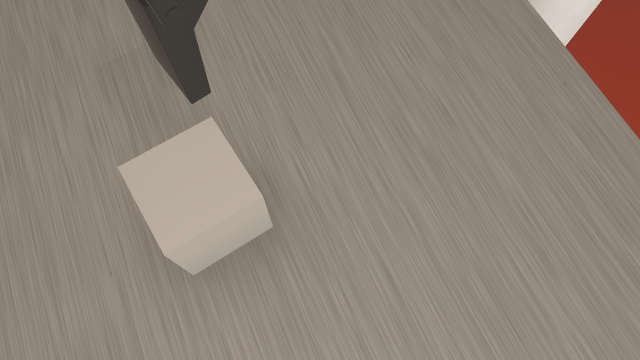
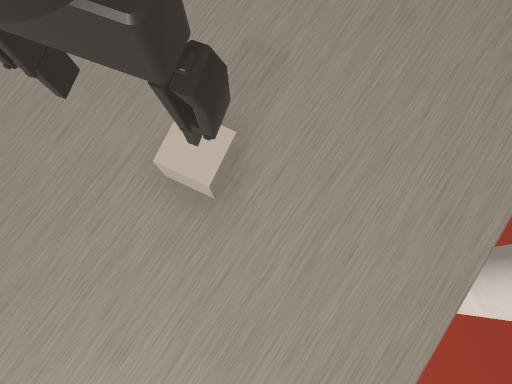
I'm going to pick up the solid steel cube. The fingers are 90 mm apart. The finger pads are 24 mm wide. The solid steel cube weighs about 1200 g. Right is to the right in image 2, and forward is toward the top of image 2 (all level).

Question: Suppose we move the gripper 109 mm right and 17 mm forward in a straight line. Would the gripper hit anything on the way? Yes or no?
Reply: No
